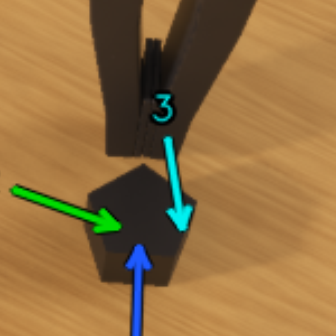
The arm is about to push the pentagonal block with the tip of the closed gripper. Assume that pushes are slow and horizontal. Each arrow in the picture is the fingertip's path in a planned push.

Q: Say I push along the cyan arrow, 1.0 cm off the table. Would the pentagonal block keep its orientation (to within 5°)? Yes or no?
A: No
